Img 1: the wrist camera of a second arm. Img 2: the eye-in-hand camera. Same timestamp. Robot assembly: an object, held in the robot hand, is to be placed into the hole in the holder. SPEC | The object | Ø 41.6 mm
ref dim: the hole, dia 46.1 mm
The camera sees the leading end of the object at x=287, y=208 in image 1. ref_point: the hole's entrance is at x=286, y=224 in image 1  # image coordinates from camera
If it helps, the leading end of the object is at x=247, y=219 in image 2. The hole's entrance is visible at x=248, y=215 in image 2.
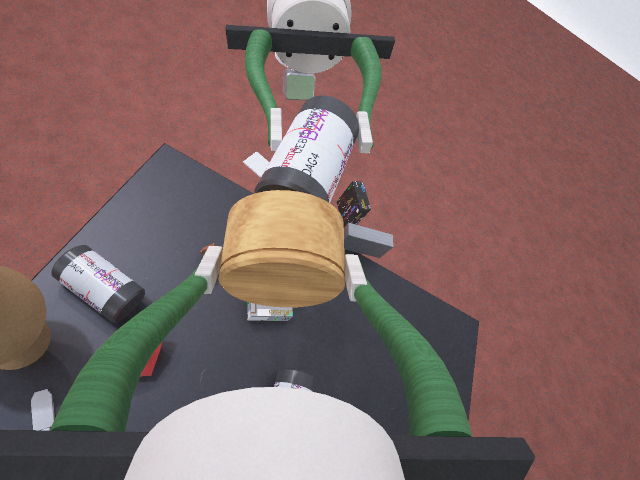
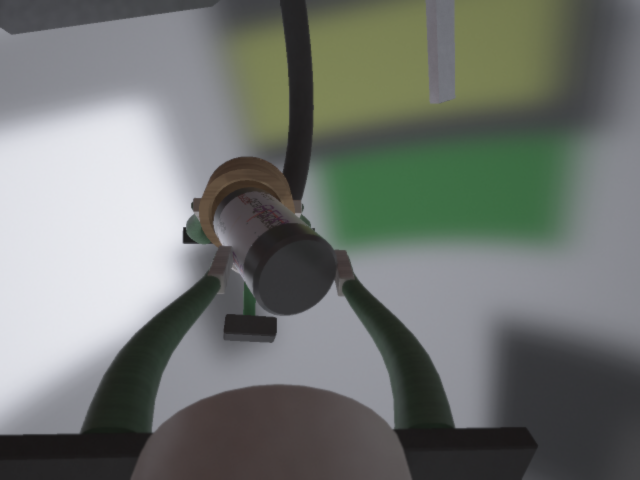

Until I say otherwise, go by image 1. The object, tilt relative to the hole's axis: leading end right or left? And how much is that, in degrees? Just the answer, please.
19 deg left
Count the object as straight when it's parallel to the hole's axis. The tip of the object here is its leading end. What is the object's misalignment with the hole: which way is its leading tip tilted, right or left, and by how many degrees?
Left, 19 degrees
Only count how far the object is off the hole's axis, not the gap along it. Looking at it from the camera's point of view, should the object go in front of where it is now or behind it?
front
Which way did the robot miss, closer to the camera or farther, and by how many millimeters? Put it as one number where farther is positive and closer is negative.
+2.5 mm
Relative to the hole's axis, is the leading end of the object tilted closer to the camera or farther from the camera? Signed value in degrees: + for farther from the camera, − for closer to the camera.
-1
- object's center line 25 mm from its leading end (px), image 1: x=302, y=176
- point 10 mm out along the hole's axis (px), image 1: x=287, y=209
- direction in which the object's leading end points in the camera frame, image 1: [-0.32, 0.80, -0.51]
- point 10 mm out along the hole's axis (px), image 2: x=247, y=221
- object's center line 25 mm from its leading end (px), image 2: x=260, y=234
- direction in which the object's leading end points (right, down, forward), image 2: [-0.46, -0.39, 0.80]
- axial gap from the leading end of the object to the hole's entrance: 12.4 mm
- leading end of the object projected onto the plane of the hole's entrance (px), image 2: x=247, y=211
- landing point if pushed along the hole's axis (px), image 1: x=286, y=227
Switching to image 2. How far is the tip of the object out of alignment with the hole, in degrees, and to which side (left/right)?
18 degrees, left
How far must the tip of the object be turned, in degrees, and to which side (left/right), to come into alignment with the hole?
18 degrees, right
